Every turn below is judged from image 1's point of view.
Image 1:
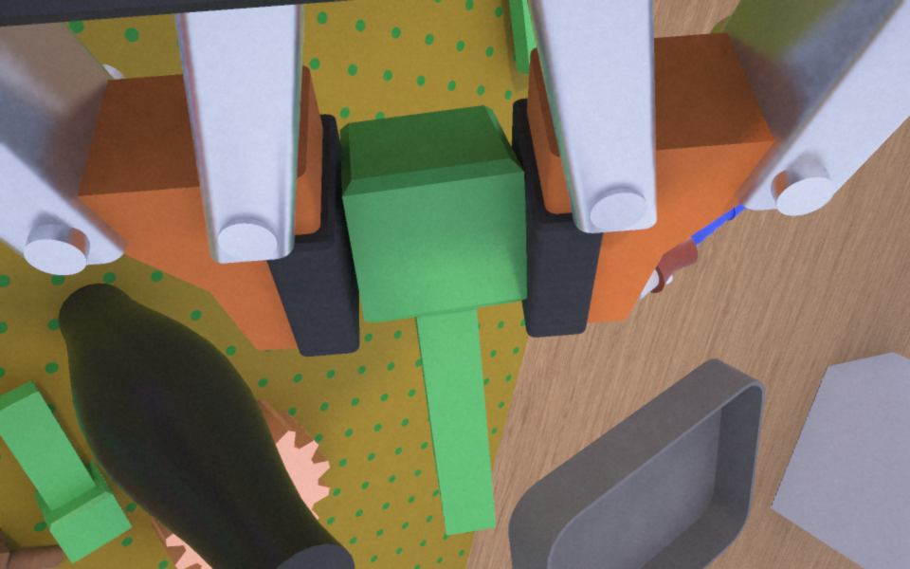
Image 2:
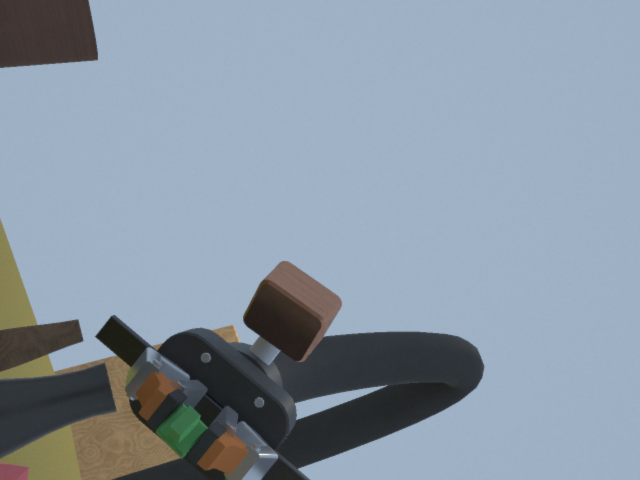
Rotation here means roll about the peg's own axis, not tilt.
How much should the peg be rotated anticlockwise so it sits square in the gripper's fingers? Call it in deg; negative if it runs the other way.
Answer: -4
